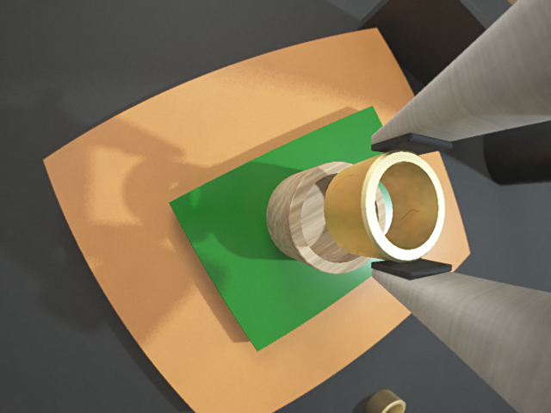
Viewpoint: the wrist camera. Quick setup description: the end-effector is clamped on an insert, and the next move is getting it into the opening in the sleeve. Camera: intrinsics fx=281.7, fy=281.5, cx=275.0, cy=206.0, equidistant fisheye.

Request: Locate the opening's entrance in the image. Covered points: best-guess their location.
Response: [342, 218]
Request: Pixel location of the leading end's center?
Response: [364, 209]
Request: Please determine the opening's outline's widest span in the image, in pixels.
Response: 90 px
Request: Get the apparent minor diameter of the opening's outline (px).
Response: 77 px
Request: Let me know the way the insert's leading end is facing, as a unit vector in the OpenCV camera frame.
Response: [-0.26, 0.06, 0.96]
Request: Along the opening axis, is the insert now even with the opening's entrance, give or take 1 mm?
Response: no
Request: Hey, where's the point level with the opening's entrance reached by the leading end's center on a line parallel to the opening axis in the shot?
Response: [338, 209]
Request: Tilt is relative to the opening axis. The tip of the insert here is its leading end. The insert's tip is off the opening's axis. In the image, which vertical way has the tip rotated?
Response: Down
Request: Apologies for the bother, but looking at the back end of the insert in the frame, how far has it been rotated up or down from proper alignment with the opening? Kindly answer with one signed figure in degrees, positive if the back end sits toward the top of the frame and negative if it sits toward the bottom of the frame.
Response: +3°
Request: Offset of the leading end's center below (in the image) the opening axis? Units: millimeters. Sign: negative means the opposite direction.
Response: -3.2
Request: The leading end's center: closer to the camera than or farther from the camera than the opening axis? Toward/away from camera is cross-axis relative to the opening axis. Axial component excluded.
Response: closer
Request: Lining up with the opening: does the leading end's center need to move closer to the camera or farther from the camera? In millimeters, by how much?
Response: farther, 1.8 mm
